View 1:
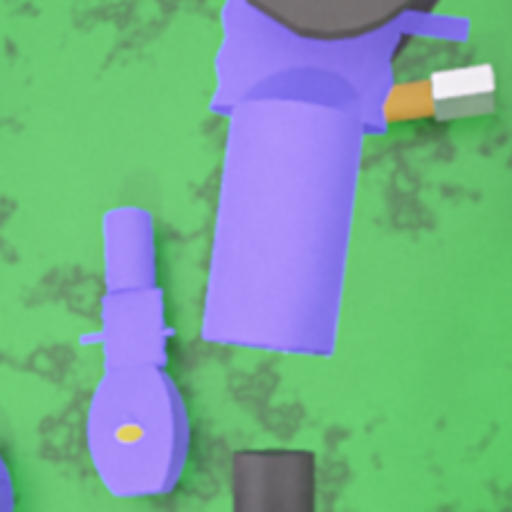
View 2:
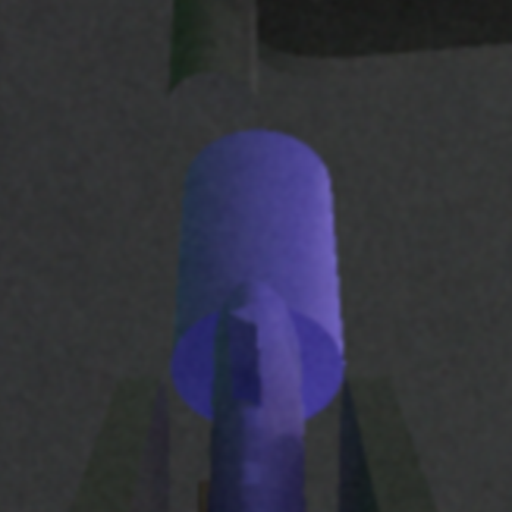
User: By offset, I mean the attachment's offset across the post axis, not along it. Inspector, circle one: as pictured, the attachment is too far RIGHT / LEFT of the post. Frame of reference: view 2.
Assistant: Right
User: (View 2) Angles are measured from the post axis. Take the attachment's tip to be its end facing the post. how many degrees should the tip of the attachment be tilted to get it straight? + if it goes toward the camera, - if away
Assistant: +8°
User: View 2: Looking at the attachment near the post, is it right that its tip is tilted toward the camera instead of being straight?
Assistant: No
